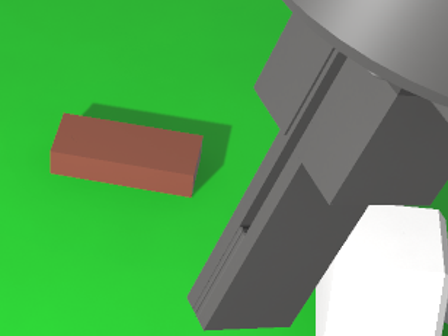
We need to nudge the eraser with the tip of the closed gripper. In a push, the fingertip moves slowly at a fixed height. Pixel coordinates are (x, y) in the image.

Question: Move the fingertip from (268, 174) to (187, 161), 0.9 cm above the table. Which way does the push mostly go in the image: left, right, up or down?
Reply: left

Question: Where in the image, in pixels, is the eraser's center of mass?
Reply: (126, 154)

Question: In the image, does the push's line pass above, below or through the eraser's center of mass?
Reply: Through it

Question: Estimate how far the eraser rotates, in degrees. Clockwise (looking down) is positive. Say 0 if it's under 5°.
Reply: 0
